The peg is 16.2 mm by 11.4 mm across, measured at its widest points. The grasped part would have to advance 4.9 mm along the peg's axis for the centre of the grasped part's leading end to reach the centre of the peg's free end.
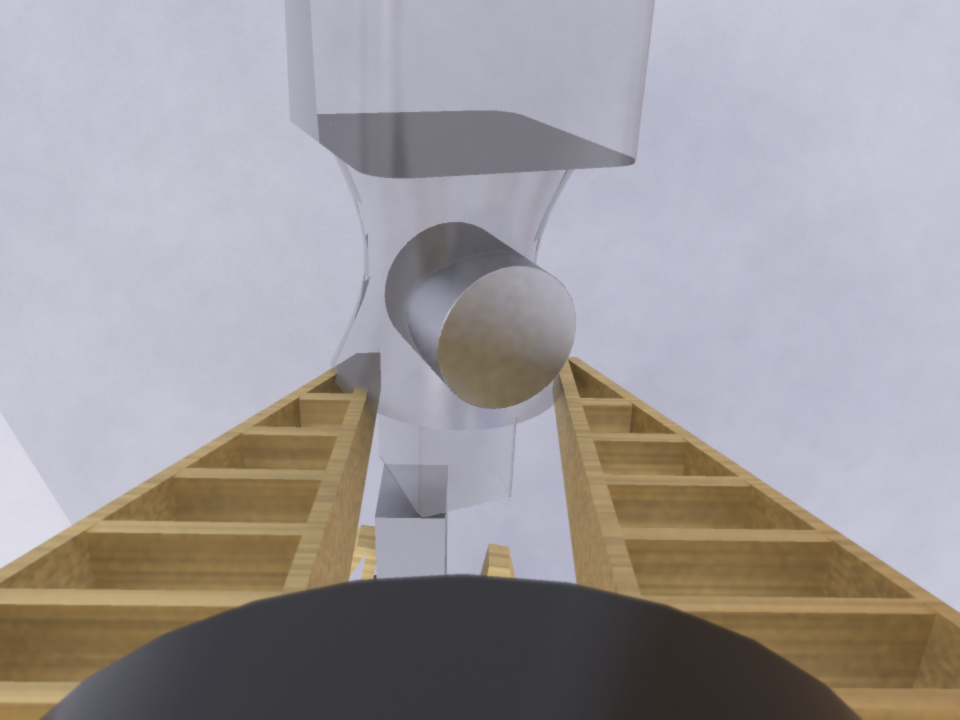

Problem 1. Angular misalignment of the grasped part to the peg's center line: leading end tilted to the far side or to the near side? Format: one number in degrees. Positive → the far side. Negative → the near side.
-1

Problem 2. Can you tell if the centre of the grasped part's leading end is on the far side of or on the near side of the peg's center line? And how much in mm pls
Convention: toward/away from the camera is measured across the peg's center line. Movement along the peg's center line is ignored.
Near side, 2.9 mm

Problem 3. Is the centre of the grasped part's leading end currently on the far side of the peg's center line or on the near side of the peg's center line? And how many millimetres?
Near side, 2.9 mm

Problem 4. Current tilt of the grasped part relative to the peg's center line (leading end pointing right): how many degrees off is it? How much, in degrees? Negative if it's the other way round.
-1

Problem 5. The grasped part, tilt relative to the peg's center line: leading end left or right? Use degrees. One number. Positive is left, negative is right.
1

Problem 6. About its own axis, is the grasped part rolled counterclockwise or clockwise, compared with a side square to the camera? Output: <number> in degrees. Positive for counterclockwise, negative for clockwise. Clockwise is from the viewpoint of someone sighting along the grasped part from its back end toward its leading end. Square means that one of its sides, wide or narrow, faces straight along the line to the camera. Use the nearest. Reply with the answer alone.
23

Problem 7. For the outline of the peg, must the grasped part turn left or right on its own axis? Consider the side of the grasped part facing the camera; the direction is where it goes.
Left

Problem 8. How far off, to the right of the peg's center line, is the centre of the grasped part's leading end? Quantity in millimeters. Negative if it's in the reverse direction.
5.0

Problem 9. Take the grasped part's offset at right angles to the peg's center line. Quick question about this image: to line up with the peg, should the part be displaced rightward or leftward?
It should be displaced leftward.

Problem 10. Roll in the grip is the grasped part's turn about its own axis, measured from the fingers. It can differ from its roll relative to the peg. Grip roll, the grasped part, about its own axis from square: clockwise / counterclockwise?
Counterclockwise
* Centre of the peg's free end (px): (413, 490)
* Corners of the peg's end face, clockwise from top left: (384, 464), (447, 465), (445, 518), (374, 517)
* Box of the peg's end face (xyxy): [374, 464, 447, 518]
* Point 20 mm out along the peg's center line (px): (412, 386)
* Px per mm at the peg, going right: 5.9
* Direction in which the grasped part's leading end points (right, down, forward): [-0.05, 0.91, 0.42]
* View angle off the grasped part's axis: 58°
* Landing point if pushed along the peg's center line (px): (442, 499)
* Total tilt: 1°
